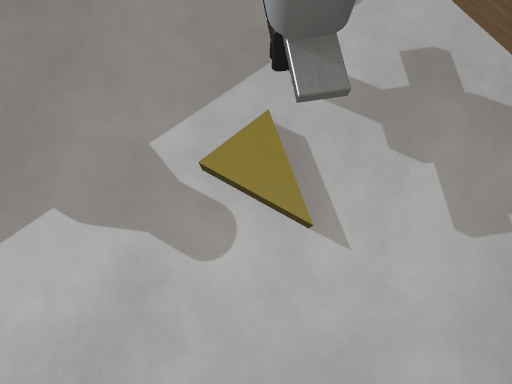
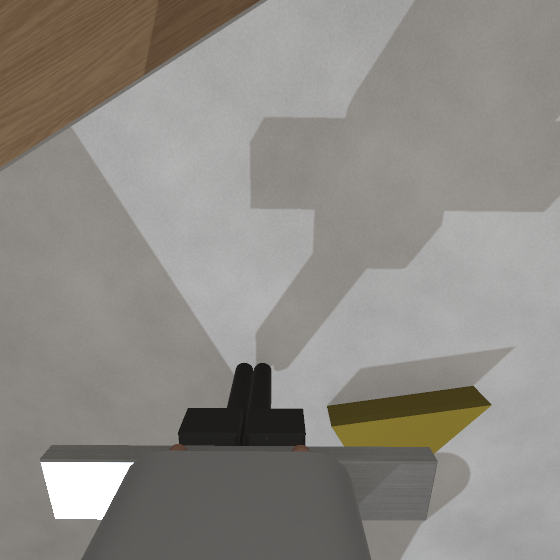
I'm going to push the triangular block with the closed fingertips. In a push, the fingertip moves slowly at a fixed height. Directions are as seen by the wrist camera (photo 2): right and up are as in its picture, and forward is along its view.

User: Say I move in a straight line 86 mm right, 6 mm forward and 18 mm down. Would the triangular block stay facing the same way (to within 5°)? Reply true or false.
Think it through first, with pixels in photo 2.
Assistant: The push goes from (254, 381) to (438, 416).
In photo 2, it goes mostly right.
The center of mass is at (394, 434).
The push's line passes above the center of mass.
Pushing right, above the center of mass, turns it clockwise.
Answer: false
